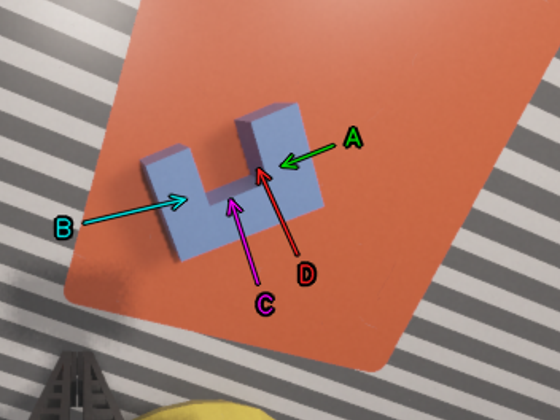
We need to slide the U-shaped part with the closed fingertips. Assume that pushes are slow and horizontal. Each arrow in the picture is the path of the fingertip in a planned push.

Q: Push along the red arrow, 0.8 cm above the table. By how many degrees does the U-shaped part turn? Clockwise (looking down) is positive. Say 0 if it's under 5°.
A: -32
